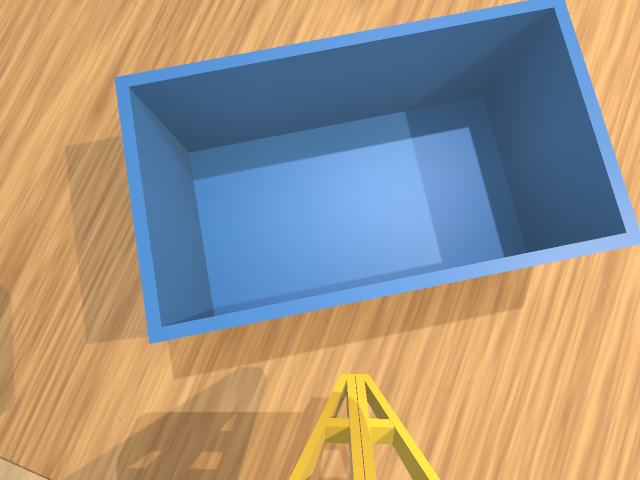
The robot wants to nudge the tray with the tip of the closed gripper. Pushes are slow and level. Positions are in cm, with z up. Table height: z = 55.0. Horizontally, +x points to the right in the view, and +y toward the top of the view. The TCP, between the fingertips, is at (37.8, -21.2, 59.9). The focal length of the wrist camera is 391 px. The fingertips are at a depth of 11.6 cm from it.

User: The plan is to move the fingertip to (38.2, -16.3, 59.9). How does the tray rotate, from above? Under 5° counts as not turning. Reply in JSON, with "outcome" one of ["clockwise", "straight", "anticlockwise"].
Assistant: {"outcome": "straight"}

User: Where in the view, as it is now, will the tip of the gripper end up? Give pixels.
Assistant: (365, 219)

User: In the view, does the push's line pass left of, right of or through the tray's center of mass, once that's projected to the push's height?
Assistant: Through it
